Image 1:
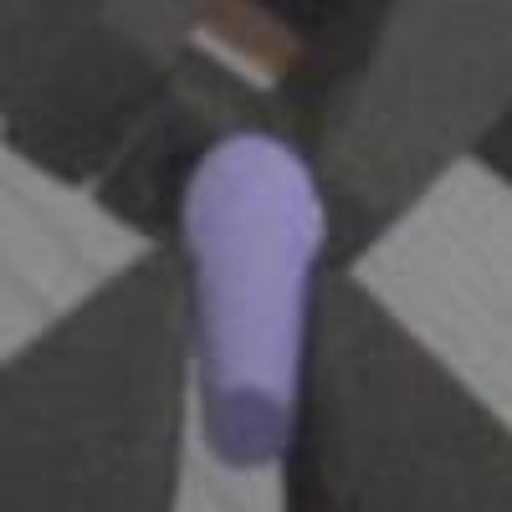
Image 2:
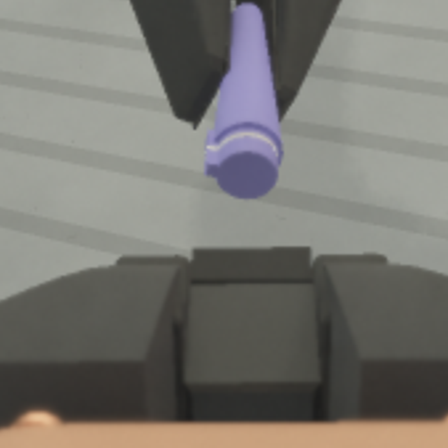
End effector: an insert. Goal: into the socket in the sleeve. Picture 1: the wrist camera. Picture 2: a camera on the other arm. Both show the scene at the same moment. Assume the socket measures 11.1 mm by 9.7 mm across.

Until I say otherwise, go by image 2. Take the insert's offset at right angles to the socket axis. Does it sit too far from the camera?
No.
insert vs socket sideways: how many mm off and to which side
0.6 mm, left
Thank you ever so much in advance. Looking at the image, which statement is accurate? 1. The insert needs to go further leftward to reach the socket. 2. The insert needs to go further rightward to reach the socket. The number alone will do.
2
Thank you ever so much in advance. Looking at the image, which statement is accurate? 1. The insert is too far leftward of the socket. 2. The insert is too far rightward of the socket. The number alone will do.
1
